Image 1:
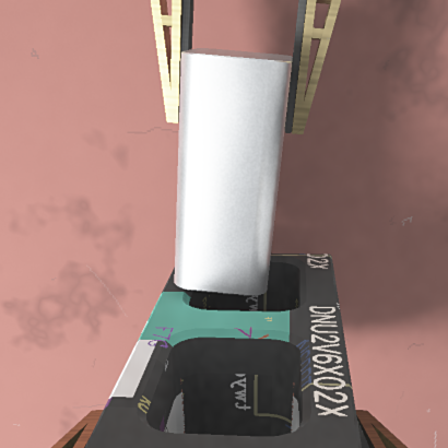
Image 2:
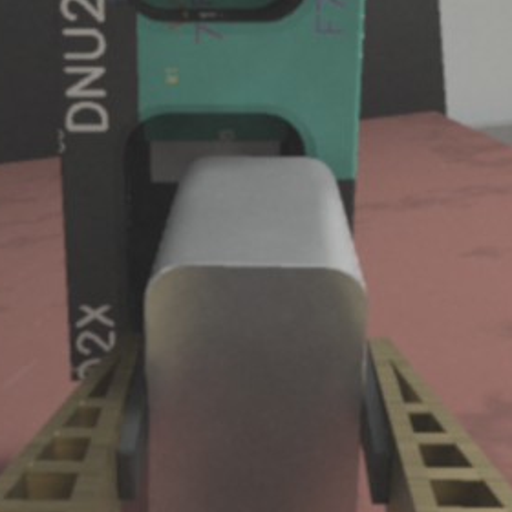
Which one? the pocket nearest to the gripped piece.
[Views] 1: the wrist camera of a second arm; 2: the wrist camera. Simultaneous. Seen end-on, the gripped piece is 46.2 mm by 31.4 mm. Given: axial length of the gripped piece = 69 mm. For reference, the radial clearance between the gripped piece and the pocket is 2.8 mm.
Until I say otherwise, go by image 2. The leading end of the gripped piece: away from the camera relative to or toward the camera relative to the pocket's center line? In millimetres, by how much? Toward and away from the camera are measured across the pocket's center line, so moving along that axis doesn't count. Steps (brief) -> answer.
Image 2: leading end at [256, 266], pocket at [215, 240]
Image 1: leading end at [225, 269], pocket at [247, 280]
Let g be the gap along the axis, d the offset away from image 2's camera, and s the offset to the right in image 2
s ≈ 7.2 mm
In image 2 it looks 6.7 mm out along the axis: 0.29 g + 0.96 d - 0.05 s = 6.7
In image 1 it looks 3.7 mm out along the axis: 0.94 g + 0.34 d - 0.05 s = 3.7
Solving: g = 1.9 mm, d = 6.8 mm
=> away, 6.8 mm
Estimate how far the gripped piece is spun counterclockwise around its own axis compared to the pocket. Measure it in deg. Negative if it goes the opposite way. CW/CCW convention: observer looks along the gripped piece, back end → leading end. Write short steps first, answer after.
Across its leading end, its midline runs from [180, 265] to [332, 267]
Matched to the pocket, that would run from [180, 265] to [332, 267]
So it's rolled about 0°
=> 0
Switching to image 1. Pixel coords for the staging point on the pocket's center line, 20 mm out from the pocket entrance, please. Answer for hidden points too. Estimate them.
[247, 223]
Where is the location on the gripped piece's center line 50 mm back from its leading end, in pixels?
[236, 120]
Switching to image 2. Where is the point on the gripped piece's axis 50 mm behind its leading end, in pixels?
[255, 363]
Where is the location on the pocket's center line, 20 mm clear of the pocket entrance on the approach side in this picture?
[220, 270]
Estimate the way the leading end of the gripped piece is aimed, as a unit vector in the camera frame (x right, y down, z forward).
[0.02, -0.34, 0.94]
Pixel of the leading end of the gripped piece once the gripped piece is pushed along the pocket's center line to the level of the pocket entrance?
[255, 263]
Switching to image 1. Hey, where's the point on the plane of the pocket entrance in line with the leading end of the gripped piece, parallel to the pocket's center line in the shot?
[225, 274]
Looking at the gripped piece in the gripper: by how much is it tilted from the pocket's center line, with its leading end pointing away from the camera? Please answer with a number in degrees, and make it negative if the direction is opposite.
0
